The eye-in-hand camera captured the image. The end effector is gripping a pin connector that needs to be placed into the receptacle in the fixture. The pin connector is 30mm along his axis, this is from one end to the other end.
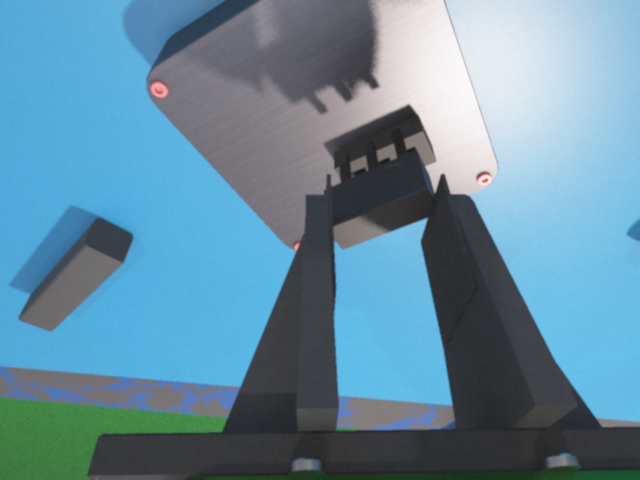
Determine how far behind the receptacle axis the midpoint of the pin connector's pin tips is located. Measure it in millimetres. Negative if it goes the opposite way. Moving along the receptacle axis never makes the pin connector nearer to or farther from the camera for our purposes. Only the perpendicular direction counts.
-12.4
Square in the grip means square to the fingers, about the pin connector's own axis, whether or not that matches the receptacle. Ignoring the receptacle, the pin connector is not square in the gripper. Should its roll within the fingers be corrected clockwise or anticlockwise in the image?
Clockwise
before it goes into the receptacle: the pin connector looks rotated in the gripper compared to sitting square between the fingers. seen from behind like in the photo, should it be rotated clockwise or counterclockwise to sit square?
clockwise
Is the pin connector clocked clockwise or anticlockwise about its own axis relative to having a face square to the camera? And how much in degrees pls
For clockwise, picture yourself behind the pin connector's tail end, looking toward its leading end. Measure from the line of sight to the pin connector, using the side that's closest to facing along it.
anticlockwise, 18°
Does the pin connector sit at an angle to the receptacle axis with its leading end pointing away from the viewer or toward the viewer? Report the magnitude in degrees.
0°
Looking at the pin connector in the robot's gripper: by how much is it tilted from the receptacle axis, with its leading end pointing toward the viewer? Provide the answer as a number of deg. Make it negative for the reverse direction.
0
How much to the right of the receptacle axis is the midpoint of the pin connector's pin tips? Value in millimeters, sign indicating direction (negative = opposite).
-3.5
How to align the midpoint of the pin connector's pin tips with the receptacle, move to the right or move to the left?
right
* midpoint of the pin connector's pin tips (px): (369, 145)
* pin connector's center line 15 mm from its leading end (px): (375, 180)
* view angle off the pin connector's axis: 36°
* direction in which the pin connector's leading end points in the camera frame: [-0.01, -0.73, 0.68]
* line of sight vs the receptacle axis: 39°
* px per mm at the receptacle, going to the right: 3.3
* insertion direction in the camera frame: [0.01, -0.74, 0.68]
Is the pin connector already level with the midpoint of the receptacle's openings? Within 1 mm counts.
no
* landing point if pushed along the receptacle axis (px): (368, 133)
